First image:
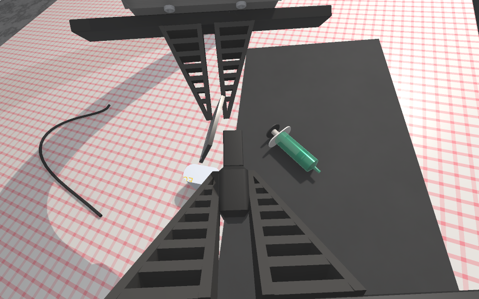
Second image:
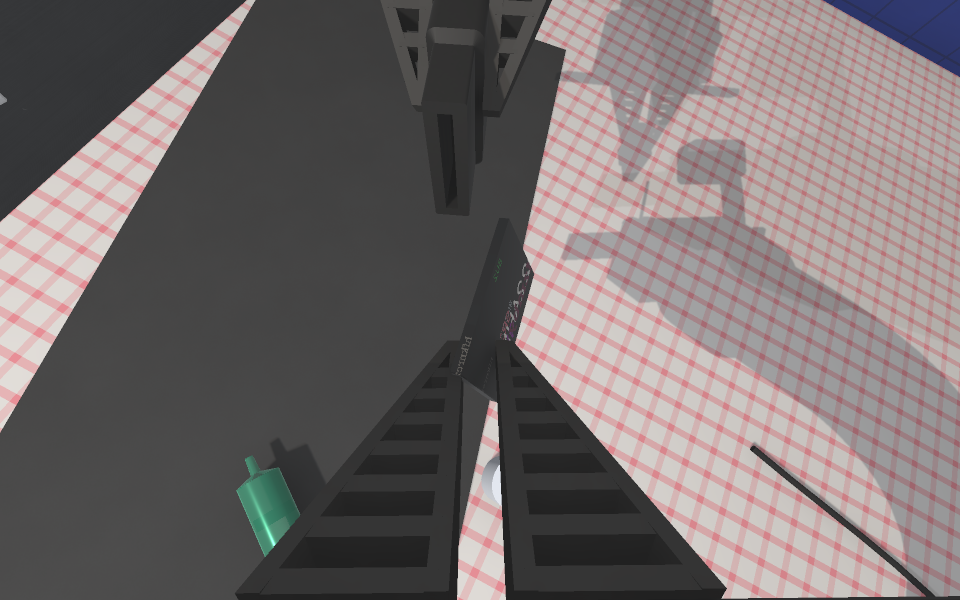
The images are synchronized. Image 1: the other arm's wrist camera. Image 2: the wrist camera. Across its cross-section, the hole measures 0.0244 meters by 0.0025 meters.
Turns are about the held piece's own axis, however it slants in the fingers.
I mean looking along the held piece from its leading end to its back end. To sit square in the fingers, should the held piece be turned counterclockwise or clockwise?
Counterclockwise
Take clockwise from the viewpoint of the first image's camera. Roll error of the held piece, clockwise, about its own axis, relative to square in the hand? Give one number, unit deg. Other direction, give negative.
19
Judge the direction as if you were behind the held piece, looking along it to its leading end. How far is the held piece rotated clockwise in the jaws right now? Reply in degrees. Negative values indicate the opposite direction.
-19
